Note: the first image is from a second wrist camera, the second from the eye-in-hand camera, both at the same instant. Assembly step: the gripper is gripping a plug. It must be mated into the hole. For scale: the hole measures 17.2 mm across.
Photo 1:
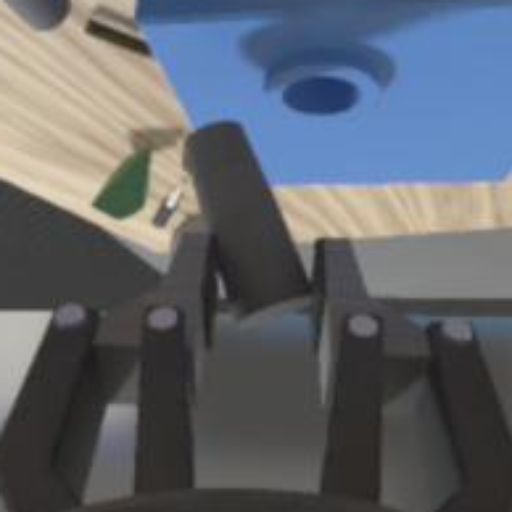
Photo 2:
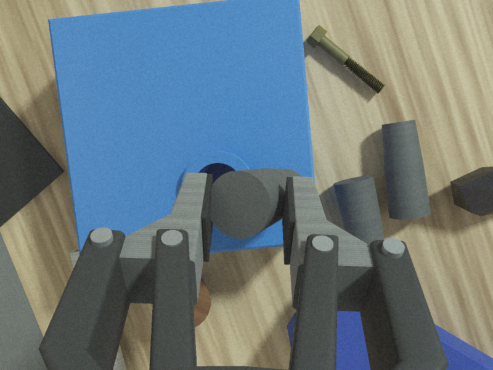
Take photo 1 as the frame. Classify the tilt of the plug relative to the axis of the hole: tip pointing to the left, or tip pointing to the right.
Left

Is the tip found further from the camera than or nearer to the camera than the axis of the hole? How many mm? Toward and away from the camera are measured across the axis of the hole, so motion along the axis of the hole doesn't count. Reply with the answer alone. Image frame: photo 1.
Further, 1.1 mm

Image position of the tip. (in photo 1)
(213, 138)

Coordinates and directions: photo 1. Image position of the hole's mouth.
(321, 97)

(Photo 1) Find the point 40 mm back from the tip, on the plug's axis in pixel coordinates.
(276, 311)

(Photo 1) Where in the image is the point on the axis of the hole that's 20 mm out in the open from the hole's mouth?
(320, 183)

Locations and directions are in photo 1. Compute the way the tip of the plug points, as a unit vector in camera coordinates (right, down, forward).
[-0.33, -0.91, 0.25]

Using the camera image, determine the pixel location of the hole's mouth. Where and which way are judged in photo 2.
(217, 187)

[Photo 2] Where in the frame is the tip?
(286, 189)

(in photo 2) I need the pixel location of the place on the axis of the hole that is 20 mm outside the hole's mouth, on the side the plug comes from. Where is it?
(213, 193)

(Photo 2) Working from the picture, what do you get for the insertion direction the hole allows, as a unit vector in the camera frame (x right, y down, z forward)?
[0.01, -0.10, 1.00]

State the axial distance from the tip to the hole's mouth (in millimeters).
10.0 mm

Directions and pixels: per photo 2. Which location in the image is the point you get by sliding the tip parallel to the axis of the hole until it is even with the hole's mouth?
(284, 186)

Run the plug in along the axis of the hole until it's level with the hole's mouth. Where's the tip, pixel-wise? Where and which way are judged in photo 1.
(215, 95)
